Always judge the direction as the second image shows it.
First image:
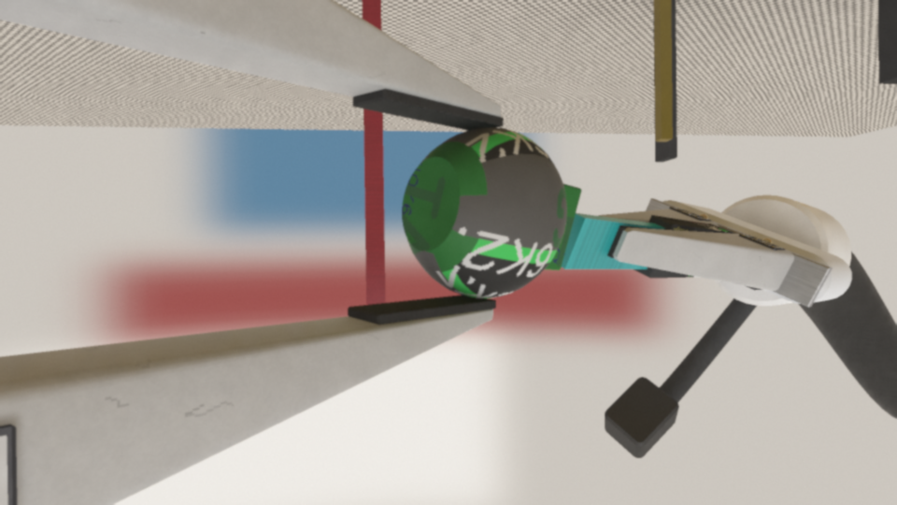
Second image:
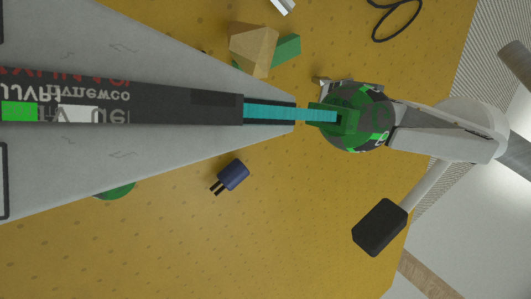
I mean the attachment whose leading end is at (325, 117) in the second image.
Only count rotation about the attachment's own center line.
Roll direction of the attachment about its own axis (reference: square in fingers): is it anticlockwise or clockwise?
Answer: anticlockwise
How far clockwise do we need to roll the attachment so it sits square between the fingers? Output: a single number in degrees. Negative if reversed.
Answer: 11.4
